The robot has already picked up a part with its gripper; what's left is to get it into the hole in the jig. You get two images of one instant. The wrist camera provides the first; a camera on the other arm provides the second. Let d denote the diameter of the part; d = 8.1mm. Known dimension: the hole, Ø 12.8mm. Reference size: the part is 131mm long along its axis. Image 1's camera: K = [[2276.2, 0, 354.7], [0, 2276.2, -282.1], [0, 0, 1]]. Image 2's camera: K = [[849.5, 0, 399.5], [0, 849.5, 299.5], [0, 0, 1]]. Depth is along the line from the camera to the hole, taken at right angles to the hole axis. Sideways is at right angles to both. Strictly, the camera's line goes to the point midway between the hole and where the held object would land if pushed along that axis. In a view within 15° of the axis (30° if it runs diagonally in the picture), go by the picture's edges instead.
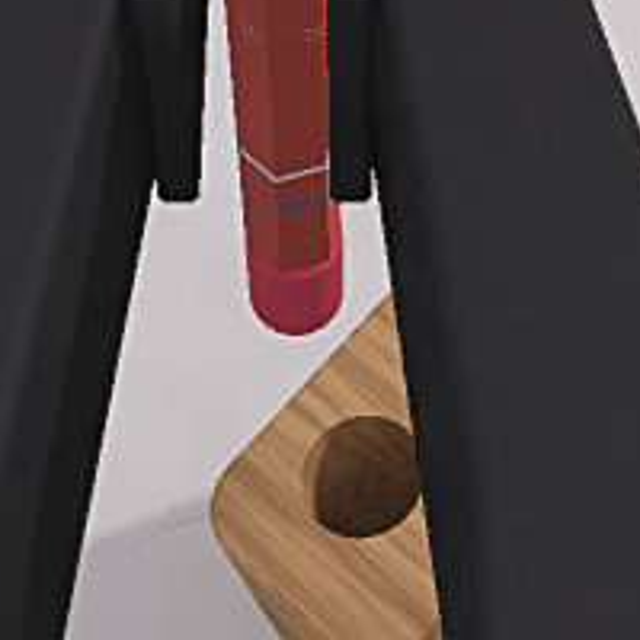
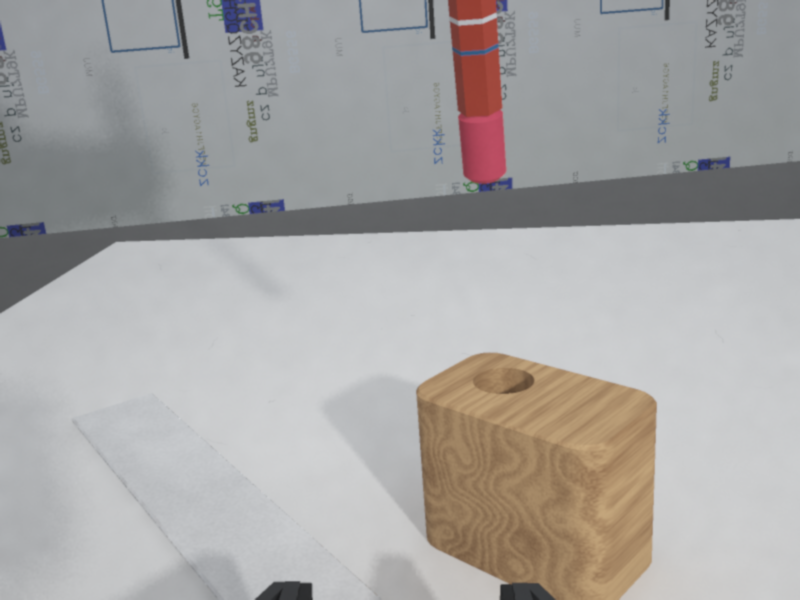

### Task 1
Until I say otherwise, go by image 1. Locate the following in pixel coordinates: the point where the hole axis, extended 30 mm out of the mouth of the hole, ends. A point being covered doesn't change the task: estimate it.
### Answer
[297, 342]
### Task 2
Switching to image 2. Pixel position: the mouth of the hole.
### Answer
[503, 380]
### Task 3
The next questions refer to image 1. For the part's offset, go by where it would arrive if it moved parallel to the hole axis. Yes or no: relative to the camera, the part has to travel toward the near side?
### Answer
No
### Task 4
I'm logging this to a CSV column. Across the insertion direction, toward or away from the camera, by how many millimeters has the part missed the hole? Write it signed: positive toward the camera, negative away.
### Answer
3.7
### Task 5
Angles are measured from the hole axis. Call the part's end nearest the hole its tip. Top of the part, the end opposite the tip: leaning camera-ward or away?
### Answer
Camera-ward
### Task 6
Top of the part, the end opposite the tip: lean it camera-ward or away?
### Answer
Away
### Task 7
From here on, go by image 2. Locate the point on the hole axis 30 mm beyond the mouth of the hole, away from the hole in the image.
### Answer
[498, 241]
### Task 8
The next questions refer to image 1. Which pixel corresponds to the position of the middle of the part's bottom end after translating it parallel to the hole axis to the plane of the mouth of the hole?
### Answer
[393, 498]
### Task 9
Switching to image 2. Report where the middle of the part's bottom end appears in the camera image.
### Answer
[485, 176]
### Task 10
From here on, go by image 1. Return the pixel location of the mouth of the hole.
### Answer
[362, 475]
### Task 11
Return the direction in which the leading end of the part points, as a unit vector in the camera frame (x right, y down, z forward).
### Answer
[0.00, 0.62, 0.79]
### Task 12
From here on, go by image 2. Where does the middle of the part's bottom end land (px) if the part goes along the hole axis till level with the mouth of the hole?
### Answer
[493, 387]
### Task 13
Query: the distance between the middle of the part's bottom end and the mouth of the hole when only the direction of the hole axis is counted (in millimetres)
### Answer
43.8 mm
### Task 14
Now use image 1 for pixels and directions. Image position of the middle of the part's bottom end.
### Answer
[296, 295]
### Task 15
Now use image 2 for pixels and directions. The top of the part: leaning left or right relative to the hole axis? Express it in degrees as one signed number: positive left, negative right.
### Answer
2
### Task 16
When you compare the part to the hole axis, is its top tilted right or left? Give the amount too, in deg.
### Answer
Left, 2°
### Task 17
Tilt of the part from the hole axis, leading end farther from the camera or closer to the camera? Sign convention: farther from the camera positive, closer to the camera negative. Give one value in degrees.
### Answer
12
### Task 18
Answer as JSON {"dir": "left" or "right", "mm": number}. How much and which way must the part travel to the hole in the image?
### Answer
{"dir": "right", "mm": 2.2}
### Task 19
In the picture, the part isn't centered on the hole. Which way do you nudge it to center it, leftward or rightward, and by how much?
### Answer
Rightward, 2.2 mm
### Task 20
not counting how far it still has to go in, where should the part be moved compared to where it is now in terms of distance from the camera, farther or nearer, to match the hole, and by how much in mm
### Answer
farther, 3.4 mm
